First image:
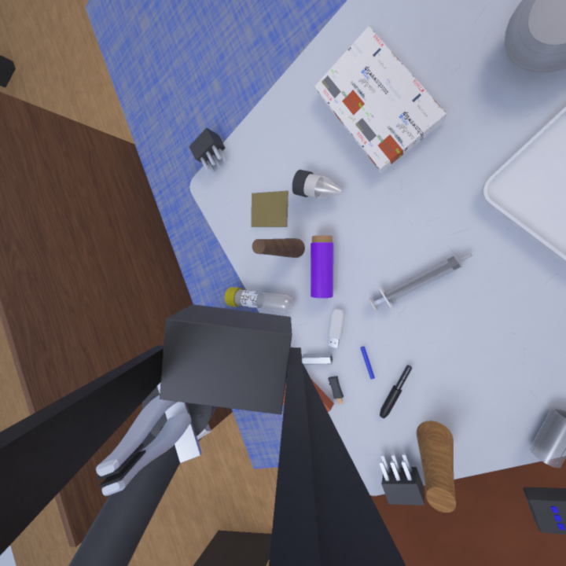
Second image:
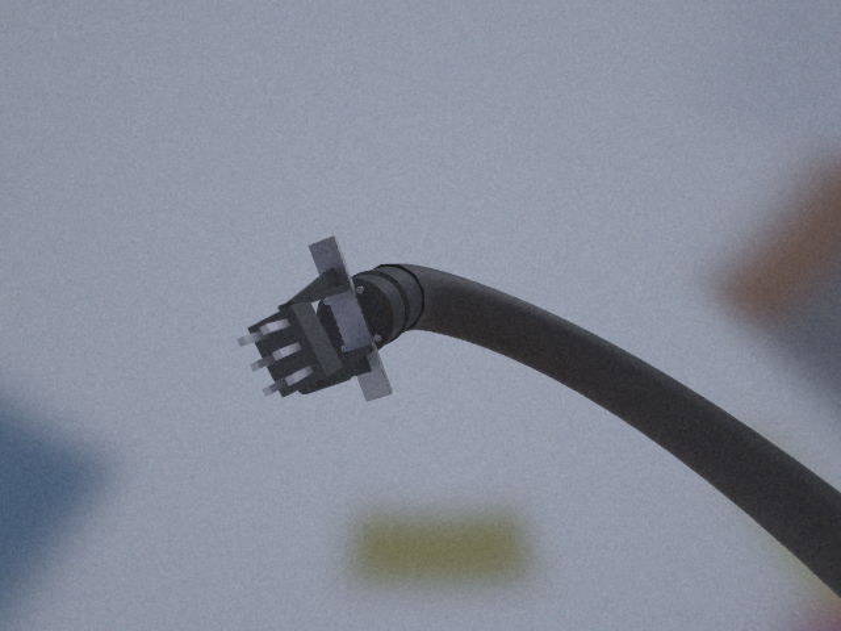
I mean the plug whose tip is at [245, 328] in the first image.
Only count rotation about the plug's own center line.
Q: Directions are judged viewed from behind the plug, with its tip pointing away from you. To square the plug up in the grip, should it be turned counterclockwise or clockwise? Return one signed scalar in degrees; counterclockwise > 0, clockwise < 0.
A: 7
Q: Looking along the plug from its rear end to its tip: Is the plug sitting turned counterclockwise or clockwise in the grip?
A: Clockwise
